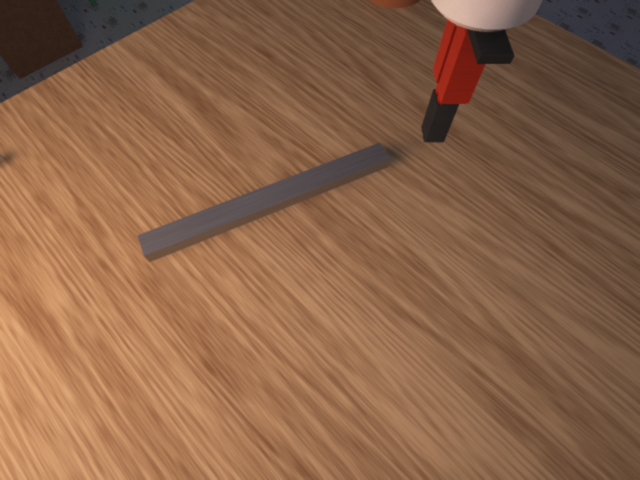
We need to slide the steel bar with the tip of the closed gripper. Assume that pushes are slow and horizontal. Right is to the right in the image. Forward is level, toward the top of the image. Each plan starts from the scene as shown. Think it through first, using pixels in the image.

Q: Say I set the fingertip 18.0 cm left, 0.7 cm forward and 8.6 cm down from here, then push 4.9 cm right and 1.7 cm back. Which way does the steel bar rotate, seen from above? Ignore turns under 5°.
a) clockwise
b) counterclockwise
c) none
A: Center of mass: [271, 198]
Path: [234, 186] to [282, 201]
Looking along the push, its line passes 0.1 cm left of the center of mass.
That leaves almost no lever to turn it.
Answer: c

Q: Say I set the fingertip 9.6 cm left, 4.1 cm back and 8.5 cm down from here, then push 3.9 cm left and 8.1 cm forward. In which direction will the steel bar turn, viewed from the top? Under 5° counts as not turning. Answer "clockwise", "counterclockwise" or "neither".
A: Center of mass: [271, 198]
Path: [316, 227] to [280, 160]
Looking along the push, its line passes 2.7 cm right of the center of mass.
Pushing on the right turns it counterclockwise.
Answer: counterclockwise

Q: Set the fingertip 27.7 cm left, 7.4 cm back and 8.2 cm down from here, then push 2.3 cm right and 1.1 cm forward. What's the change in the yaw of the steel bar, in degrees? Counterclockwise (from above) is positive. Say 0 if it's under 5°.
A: Center of mass: [271, 198]
Path: [118, 257] to [146, 246]
The line of the push goes through the center of mass.
That leaves almost no lever to turn it.
Answer: 0
